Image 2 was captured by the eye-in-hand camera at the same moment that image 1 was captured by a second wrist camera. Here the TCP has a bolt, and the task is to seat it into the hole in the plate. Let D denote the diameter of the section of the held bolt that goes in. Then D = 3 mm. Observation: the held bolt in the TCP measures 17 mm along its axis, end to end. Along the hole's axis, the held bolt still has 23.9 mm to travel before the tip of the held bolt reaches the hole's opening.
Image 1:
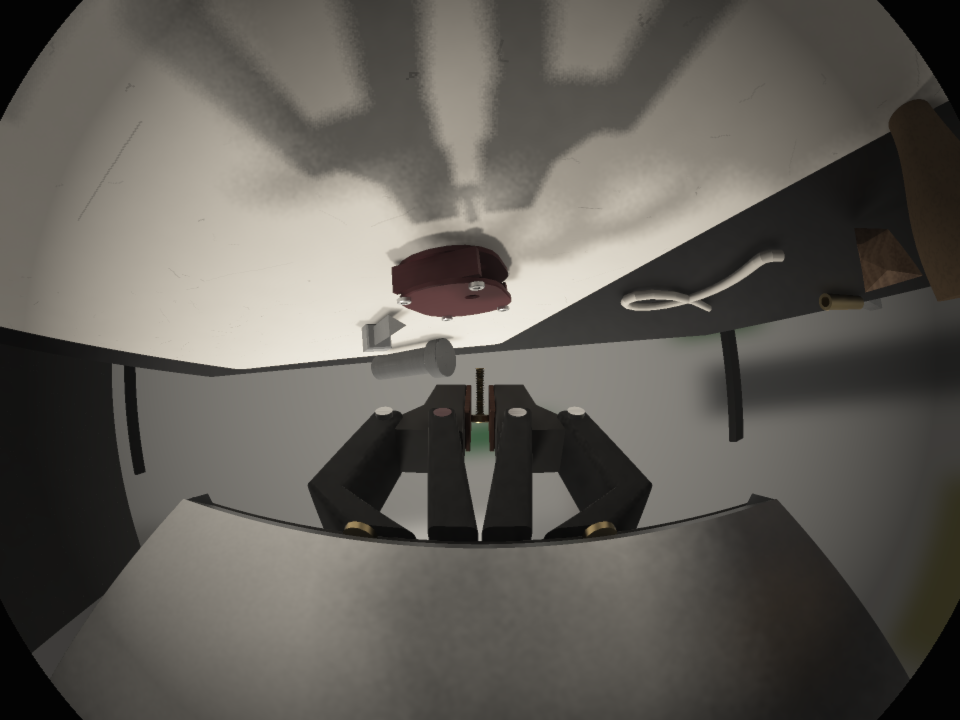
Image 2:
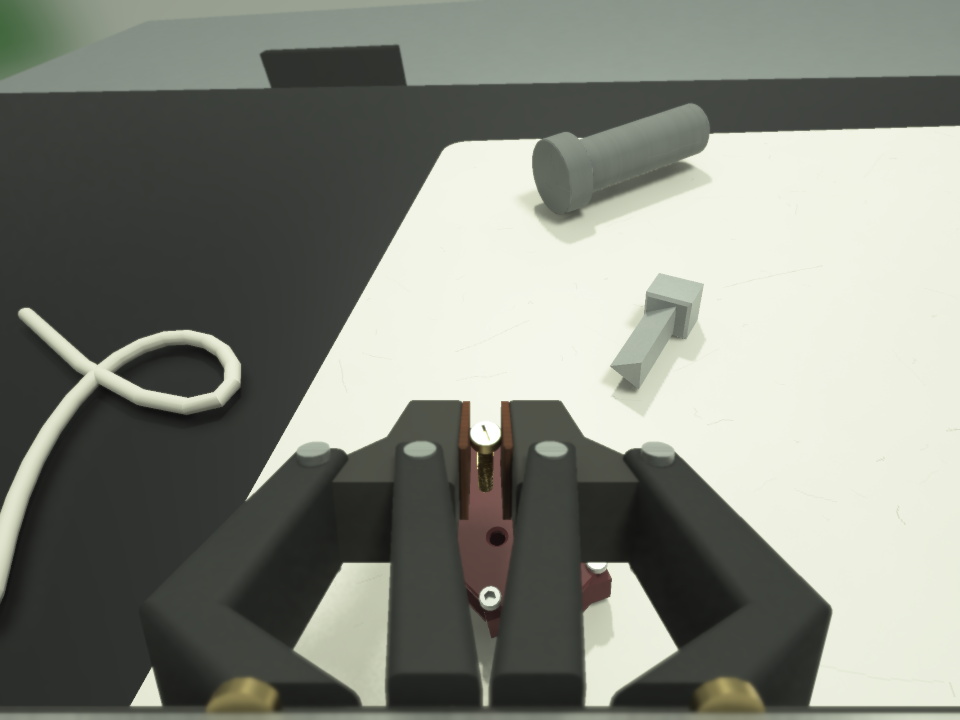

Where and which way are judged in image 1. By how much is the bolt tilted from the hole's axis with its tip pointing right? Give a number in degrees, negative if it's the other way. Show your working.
Tip at [480, 368]
10 mm back along its center line: [480, 399]
If it were straight, that would be at [483, 399]
The difference has a component of 3.5 px left
At about 3.19 px/mm, that's 3.5 / 3.19 = 1.1 mm
Its tail end leans asin(1.1 / 10) = 6° that way, so its tip points right
=> 6

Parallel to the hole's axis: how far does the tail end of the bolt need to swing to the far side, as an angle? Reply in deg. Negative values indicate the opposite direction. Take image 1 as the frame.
2
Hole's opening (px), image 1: [472, 296]
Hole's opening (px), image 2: [497, 536]
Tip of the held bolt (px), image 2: [485, 486]
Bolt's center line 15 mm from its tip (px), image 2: [485, 439]
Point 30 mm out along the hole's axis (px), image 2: [481, 455]
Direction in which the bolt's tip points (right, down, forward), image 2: [0.00, 0.71, 0.71]
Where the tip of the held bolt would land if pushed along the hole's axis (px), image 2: [497, 548]
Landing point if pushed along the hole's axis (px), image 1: [471, 294]
